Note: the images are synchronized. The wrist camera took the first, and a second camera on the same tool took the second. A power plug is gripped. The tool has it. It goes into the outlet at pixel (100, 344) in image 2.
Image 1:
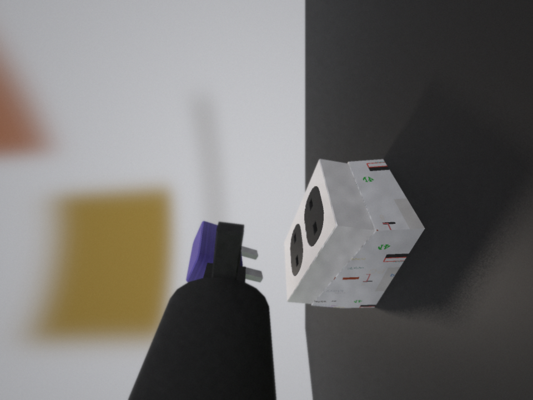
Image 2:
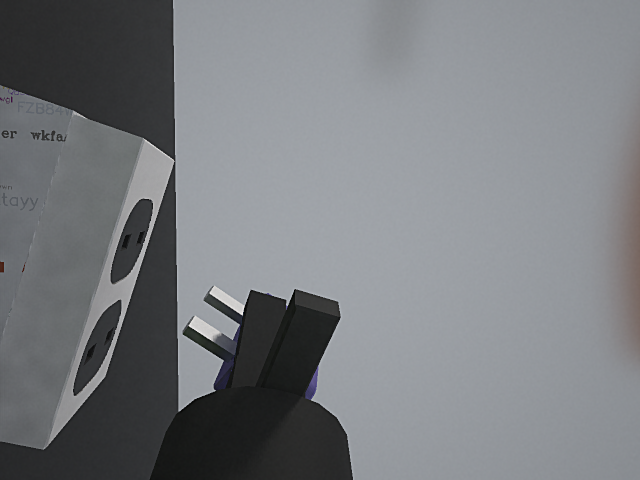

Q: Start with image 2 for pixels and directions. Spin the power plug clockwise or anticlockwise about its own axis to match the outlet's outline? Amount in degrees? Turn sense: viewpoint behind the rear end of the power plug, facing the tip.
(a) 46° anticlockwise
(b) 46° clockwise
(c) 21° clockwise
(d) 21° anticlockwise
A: c
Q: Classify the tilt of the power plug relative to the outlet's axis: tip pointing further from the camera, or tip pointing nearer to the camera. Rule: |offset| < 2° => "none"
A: Nearer
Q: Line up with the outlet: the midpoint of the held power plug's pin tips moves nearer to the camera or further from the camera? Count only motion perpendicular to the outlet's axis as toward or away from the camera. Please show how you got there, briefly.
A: Image 2: tip at (198, 307), outlet at (100, 344)
Image 1: tip at (259, 265), outlet at (312, 215)
Let g be the gap along the axis, d the offset away from image 2's camera, and s the offset downward in image 2
s ≈ -21.8 mm
In image 2 it looks 25.2 mm out along the axis: 0.98 g + 0.19 d + 0.01 s = 25.2
In image 1 it looks 39.9 mm across the axis (down is positive): -0.91 d - 0.42 s = 39.9
Solving: g = 32.5 mm, d = -33.8 mm
Answer: Further
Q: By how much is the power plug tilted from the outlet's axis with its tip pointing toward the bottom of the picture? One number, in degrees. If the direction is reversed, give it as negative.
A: -17
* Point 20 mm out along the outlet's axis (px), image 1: (285, 211)
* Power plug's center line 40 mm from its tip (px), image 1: (203, 250)
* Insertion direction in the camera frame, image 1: [0.98, 0.14, 0.12]
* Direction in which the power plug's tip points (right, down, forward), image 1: [0.88, 0.33, 0.34]
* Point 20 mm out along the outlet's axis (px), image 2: (151, 357)
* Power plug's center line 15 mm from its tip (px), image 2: (233, 330)
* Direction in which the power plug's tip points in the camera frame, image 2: [-0.79, -0.58, -0.17]
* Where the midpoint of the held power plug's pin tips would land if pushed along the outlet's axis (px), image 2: (103, 280)
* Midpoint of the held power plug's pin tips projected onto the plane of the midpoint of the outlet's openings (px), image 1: (303, 269)
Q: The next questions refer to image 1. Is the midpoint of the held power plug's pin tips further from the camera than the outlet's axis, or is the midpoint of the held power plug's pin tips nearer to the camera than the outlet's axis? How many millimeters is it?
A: Further, 10.5 mm
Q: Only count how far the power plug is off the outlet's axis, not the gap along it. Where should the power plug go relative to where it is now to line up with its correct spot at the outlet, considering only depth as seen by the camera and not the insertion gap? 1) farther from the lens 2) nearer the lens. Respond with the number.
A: 2
